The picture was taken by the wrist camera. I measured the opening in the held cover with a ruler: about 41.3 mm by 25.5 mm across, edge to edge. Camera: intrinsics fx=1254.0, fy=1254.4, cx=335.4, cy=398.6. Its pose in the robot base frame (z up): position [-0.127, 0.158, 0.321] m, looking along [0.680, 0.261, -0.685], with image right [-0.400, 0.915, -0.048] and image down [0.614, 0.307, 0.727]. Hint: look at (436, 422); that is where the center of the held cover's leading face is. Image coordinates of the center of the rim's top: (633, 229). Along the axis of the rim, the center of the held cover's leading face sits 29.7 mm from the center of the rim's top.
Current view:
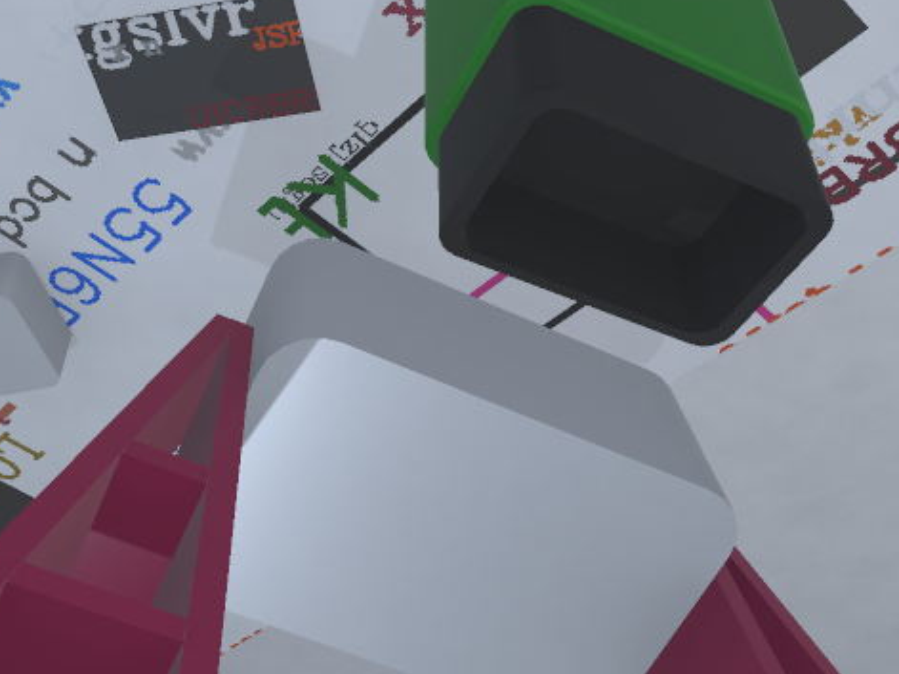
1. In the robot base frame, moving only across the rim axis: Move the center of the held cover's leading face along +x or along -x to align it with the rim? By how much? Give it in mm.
10.9 mm -x

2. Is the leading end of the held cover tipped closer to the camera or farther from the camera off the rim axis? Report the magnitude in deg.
18° farther

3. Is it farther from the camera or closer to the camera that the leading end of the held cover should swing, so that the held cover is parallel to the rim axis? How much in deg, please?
18° closer

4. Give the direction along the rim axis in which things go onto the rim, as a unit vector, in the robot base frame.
[0.00, 0.00, -1.00]

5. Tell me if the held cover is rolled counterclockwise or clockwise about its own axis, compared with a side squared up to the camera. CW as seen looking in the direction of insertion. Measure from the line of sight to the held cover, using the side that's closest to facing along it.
clockwise

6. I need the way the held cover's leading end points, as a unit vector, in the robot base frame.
[0.31, 0.09, -0.95]

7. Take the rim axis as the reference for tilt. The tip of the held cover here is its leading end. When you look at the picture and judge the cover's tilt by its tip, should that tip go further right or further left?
The tip should go further right.

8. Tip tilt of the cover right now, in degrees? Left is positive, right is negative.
+6°

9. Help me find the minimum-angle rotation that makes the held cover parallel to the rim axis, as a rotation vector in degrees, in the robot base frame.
[-5, 18, 0]

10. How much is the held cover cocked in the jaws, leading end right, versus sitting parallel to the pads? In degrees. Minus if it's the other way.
0

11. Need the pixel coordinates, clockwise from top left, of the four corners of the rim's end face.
(533, 80), (848, 213), (715, 353), (427, 245)

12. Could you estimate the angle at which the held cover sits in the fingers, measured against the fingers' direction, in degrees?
0

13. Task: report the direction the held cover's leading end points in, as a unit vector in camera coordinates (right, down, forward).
[0.00, -0.47, 0.88]

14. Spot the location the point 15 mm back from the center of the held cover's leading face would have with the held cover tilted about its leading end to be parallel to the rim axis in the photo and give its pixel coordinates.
(437, 540)

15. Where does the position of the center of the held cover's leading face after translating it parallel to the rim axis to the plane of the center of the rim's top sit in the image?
(434, 236)

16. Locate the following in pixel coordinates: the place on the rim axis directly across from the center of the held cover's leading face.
(667, 417)
